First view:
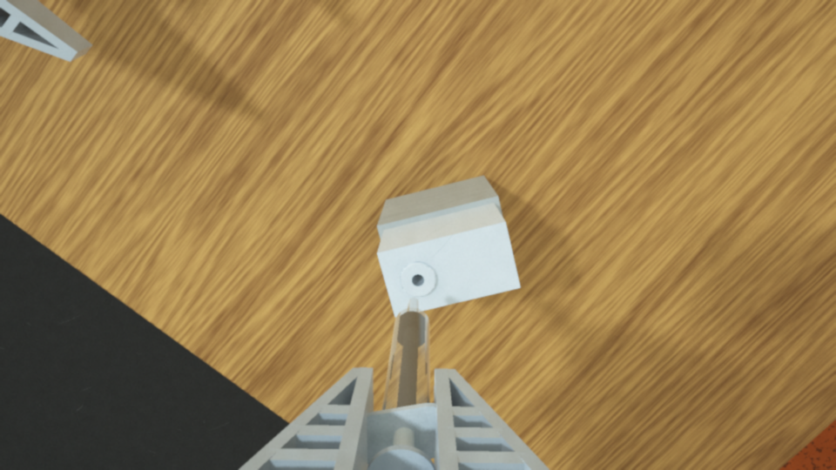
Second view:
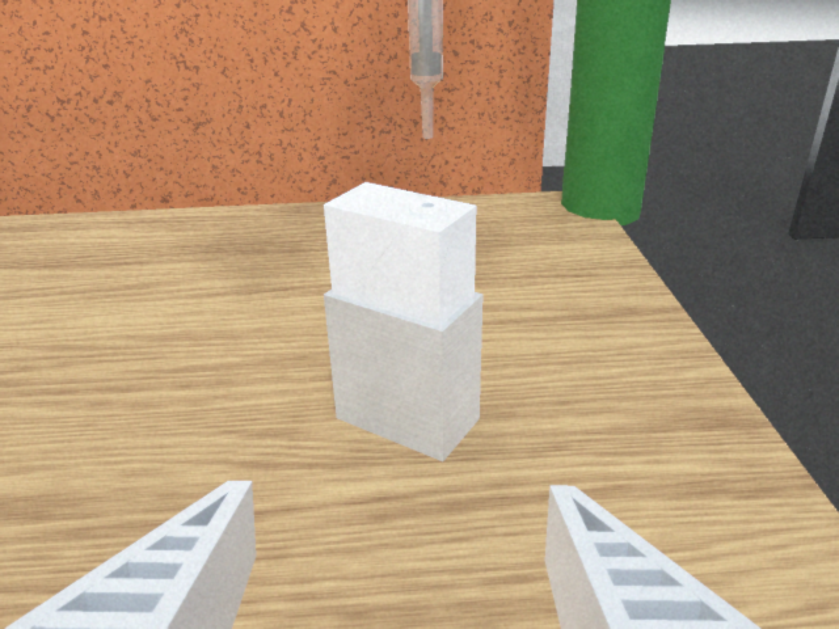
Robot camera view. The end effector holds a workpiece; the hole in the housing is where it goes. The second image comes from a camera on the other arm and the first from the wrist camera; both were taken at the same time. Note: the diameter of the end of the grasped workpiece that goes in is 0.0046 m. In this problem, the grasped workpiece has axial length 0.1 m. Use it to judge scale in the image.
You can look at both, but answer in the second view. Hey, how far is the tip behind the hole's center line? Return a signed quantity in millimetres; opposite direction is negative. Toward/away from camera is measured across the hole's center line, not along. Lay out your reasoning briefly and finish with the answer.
The second view: tip at x=428, y=137, hole at x=428, y=205
The first view: tip at x=413, y=302, hole at x=418, y=280
Let g be the gap along the axis, d the offset away from the second view's camera, and s the offset to the right in the second view
s ≈ 0.4 mm
In the second view it looks 24.2 mm out along the axis: 0.93 g + 0.38 d = 24.2
In the first view it looks -1.3 mm across the axis (right is positive): 0.74 d - 0.67 s = -1.3
Solving: g = 26.6 mm, d = -1.4 mm
=> -1.4

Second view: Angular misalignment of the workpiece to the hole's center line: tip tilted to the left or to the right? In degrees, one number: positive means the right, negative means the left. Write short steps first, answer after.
Tip at x=428, y=137
30 mm back along its center line: x=426, y=50
If it were straight, that would be at x=426, y=49
The difference has a component of 0.7 px to the left
At about 2.96 px/mm, that's 0.7 / 2.96 = 0.2 mm
Its back end leans asin(0.2 / 30) = 0° that way
=> 0
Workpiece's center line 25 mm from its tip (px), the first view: x=411, y=329
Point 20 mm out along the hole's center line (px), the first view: x=417, y=297
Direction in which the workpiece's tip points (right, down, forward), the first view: [0.01, -0.21, 0.98]
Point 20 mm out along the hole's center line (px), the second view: x=427, y=154
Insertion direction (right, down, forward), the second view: [0.02, 0.86, 0.52]
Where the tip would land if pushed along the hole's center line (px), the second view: x=429, y=206
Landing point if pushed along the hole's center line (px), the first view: x=414, y=278

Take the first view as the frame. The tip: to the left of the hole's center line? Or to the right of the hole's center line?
Left

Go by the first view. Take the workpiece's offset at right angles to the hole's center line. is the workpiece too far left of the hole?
yes

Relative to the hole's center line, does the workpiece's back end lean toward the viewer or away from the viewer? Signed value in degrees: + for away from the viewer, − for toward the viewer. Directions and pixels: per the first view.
-1
